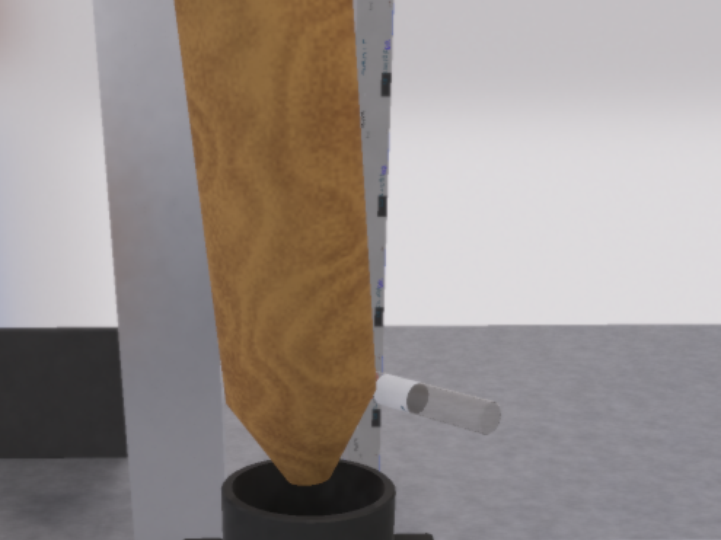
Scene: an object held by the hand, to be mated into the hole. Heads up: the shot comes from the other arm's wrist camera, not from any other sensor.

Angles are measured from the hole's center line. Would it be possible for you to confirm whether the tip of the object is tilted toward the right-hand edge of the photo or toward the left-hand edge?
It is tilted toward the right-hand edge.
